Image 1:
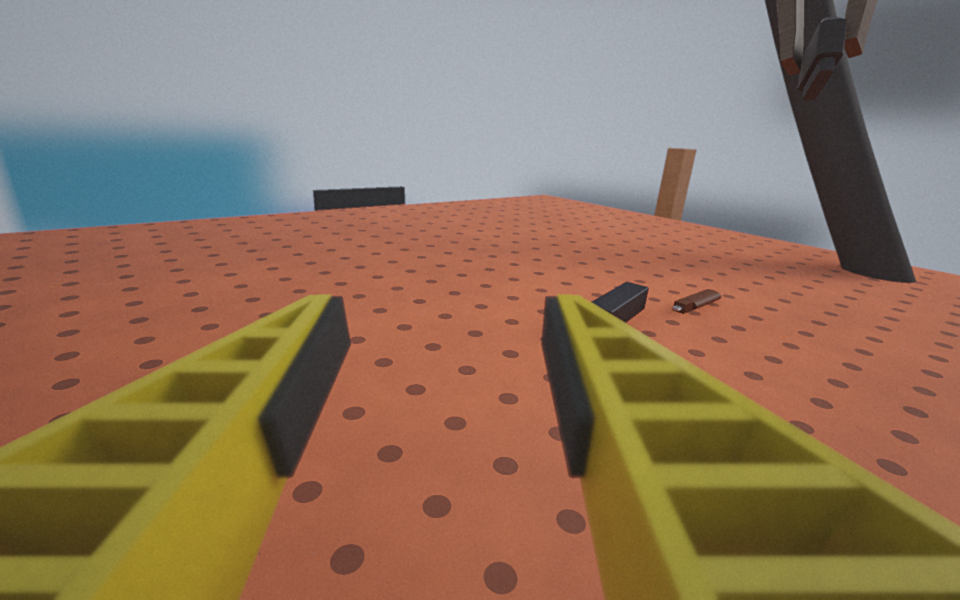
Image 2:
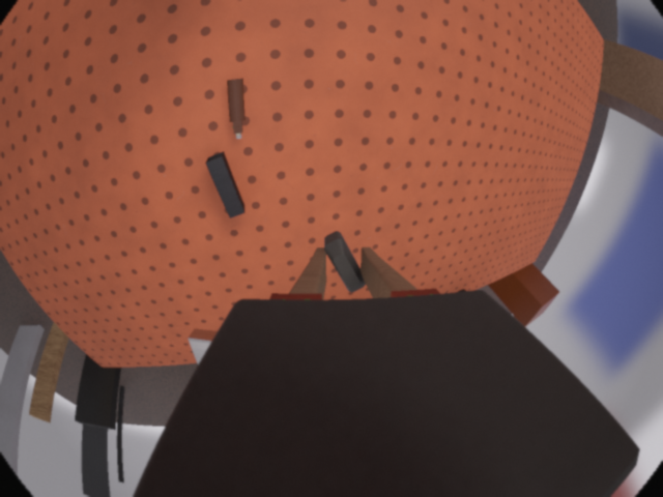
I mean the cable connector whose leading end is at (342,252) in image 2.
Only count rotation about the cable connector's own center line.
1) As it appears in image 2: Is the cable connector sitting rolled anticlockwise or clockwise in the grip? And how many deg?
28° anticlockwise
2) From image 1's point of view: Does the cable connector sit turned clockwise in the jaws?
Yes
